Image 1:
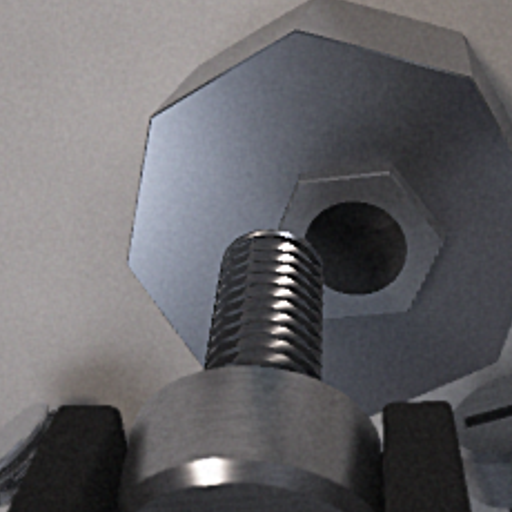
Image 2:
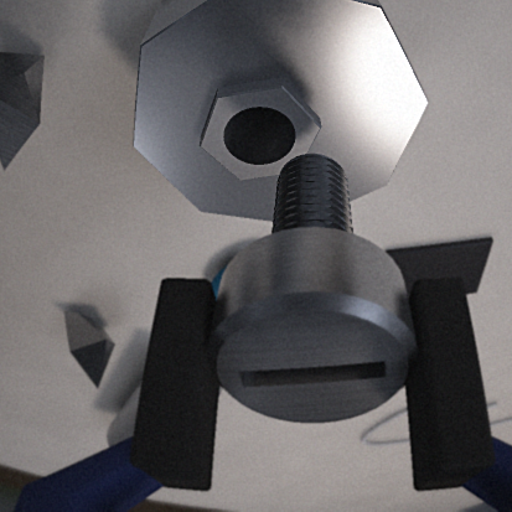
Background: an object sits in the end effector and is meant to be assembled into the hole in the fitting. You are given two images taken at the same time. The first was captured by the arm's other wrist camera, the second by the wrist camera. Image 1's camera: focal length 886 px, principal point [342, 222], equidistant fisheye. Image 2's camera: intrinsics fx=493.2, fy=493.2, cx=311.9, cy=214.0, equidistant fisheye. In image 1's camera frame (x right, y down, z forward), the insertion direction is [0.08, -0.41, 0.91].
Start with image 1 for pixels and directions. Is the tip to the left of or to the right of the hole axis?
left
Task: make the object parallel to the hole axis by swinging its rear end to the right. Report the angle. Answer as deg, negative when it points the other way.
-7
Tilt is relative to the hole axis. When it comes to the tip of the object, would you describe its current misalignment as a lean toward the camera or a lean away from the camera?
Toward
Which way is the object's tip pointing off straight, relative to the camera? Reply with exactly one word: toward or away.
toward
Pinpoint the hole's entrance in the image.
[355, 249]
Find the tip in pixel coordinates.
[272, 268]
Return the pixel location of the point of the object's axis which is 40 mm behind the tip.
[254, 476]
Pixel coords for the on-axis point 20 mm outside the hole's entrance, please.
[345, 309]
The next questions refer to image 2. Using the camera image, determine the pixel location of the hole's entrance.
[259, 137]
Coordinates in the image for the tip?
[312, 182]
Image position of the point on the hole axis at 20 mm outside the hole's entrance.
[260, 194]
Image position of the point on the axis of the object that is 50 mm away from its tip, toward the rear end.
[312, 366]
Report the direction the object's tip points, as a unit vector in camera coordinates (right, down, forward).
[0.00, -0.58, 0.82]
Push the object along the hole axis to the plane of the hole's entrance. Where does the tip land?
[307, 145]
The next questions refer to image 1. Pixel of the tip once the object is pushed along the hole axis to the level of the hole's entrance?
[285, 230]
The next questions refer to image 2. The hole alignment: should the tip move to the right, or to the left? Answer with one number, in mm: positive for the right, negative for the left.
-11.4
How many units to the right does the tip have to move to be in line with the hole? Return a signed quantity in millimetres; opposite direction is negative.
-11.4
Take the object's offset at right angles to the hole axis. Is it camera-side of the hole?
No.
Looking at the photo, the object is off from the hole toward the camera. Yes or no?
No
